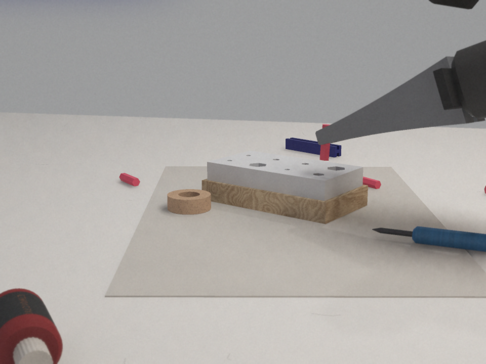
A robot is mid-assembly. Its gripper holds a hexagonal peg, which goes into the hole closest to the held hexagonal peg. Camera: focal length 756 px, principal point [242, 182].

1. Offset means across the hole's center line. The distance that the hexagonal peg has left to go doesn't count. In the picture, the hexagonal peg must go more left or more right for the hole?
More left
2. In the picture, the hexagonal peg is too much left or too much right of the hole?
Too much right
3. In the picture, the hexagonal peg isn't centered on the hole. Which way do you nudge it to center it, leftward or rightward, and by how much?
Leftward, 3.4 mm
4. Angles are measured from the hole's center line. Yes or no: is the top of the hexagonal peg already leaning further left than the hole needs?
no
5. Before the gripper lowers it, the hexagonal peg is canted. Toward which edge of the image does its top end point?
Right
